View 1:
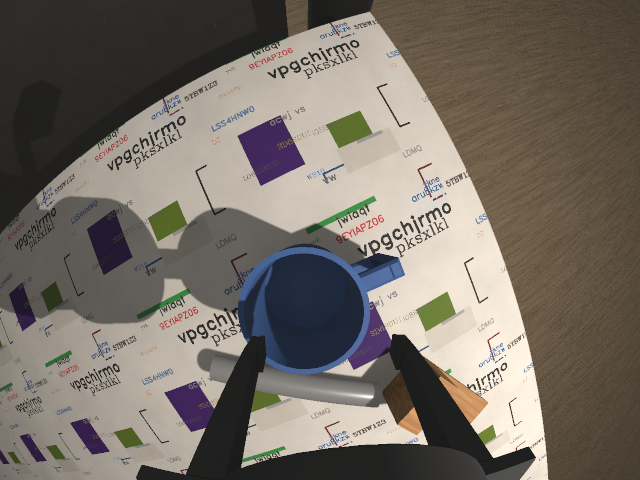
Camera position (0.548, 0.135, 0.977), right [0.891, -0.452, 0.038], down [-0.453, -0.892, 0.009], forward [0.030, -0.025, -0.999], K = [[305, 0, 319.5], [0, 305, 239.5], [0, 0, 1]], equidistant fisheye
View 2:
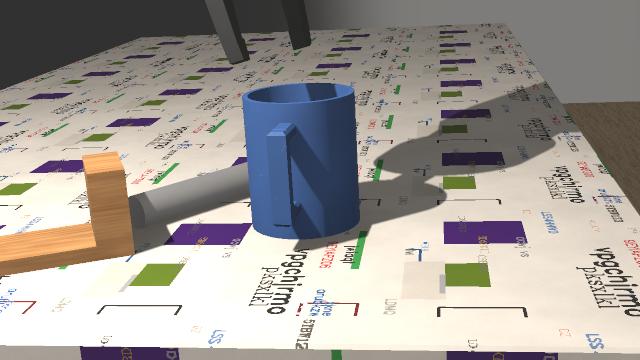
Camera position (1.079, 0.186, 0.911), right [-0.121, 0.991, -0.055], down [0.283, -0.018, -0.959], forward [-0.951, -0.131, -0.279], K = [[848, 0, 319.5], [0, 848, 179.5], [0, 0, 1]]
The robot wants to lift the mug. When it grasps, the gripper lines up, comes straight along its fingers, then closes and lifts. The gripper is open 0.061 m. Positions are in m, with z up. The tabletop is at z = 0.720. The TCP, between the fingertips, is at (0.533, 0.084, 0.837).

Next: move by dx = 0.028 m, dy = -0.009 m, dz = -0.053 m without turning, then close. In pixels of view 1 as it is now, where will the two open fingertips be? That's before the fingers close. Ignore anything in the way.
(321, 311) and (411, 309)

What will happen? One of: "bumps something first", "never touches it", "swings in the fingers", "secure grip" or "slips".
secure grip

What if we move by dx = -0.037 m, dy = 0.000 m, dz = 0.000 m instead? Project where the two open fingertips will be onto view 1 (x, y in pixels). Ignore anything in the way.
(204, 372) and (323, 377)

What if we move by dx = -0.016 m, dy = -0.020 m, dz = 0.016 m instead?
(252, 405) and (384, 404)
